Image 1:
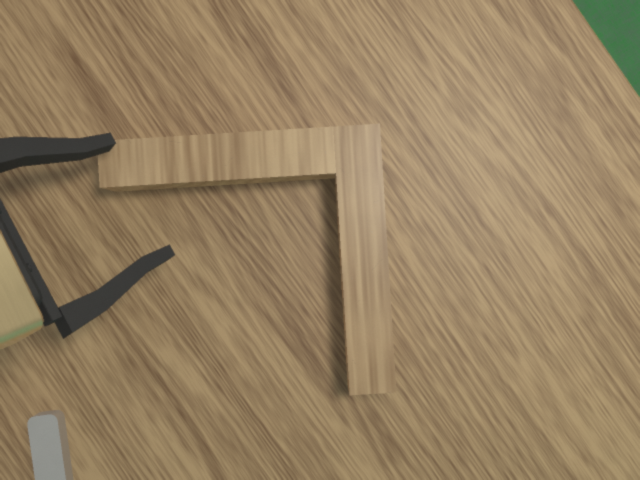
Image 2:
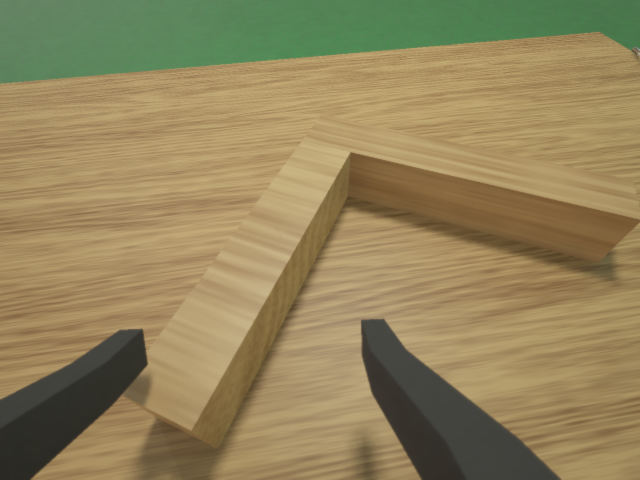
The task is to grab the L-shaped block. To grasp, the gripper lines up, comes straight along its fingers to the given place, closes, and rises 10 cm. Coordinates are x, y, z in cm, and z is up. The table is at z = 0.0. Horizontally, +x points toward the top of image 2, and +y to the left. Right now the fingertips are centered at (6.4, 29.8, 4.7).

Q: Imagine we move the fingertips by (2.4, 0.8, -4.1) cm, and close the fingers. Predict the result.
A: A finger hits the L-shaped block on the way in.
